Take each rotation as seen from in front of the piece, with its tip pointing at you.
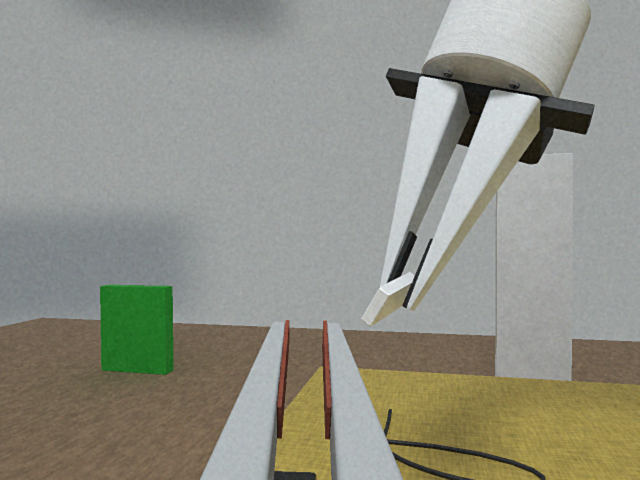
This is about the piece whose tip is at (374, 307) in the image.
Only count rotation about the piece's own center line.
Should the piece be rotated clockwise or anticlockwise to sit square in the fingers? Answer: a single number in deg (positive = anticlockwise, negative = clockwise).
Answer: 14
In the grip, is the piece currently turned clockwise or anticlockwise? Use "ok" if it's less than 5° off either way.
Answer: Clockwise
